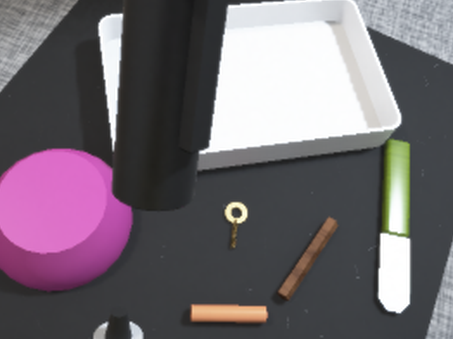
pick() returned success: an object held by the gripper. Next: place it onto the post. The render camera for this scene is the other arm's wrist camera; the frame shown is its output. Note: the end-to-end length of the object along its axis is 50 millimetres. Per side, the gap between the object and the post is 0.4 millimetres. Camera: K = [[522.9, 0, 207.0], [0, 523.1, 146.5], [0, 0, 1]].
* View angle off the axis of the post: 52.1°
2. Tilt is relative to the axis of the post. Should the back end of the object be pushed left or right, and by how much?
Left, 2.1°
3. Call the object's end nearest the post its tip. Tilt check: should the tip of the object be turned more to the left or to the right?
right
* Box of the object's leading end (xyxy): [111, 176, 193, 212]
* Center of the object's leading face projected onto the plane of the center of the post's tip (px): (147, 302)
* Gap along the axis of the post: 21.1 mm
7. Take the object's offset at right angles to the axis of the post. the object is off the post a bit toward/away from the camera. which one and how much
away, 2.6 mm
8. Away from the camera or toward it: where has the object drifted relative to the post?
Away from it
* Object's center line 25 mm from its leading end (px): (167, 36)
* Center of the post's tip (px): (119, 311)
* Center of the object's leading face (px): (152, 193)
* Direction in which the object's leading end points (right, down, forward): [-0.12, 0.93, 0.34]
